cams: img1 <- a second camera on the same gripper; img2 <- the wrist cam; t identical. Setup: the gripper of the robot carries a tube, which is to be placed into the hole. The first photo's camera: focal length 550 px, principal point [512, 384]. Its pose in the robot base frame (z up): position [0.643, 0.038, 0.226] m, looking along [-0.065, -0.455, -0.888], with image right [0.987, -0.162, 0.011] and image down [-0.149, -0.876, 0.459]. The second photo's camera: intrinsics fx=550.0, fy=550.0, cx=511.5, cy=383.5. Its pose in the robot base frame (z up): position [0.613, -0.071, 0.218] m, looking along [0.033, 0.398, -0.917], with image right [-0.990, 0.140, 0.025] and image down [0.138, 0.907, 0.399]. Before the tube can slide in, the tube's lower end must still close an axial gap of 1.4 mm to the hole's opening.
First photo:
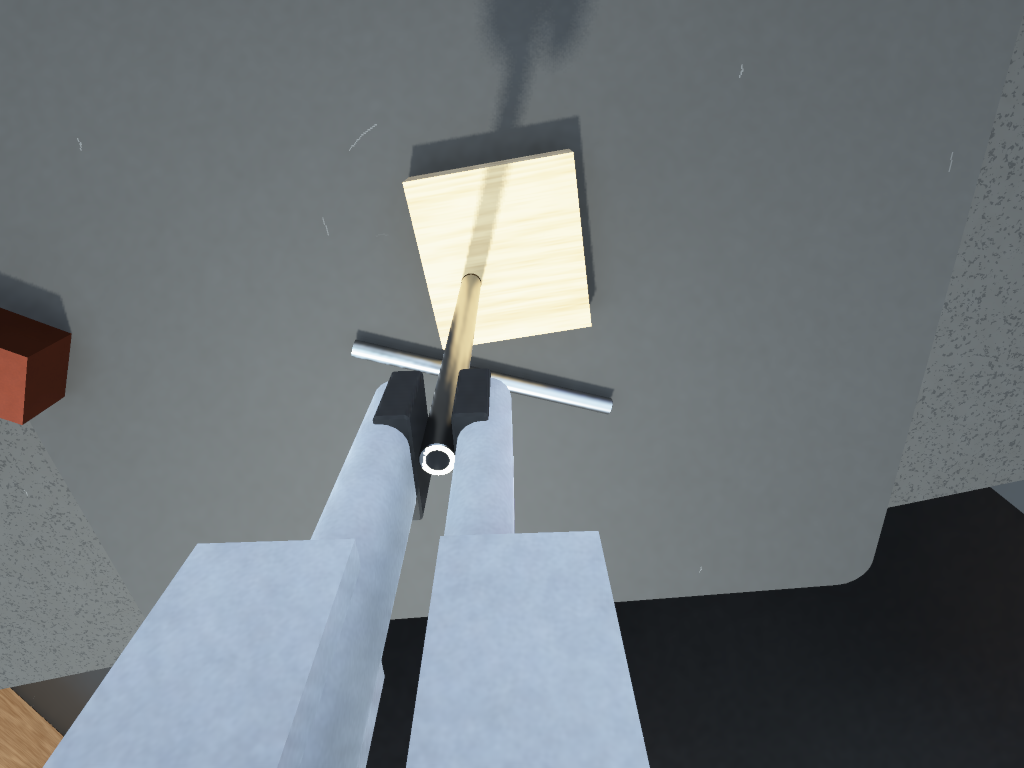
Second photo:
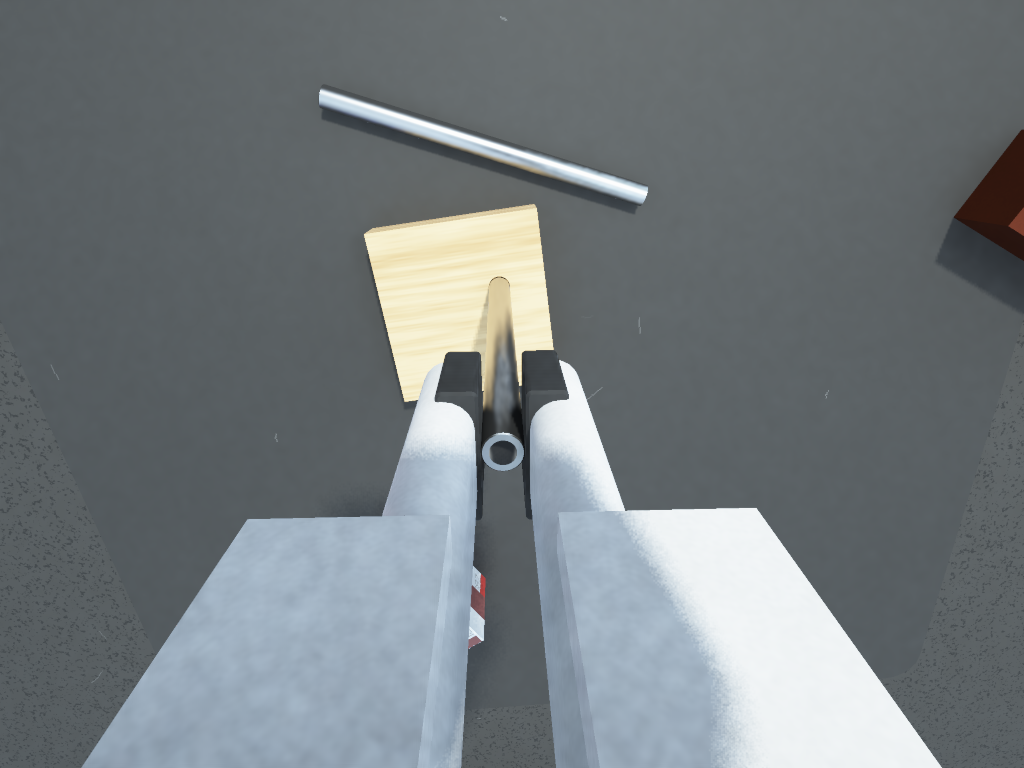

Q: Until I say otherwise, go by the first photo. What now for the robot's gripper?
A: It's lined up and straight, so push it straight in.
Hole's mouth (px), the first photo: [471, 283]
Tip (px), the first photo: [471, 284]
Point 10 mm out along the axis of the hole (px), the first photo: [469, 291]
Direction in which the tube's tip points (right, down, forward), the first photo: [-0.01, -0.46, 0.89]
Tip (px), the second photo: [499, 287]
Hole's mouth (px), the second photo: [499, 287]
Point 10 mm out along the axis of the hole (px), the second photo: [499, 293]
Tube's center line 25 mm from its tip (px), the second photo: [499, 306]
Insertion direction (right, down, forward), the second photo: [-0.02, -0.40, 0.92]
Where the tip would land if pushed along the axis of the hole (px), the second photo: [499, 287]
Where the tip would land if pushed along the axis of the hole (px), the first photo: [471, 283]

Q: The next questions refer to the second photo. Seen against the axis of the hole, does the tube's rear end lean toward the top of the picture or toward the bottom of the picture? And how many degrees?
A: 0°

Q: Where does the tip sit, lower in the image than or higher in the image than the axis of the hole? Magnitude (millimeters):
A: 0.0 mm
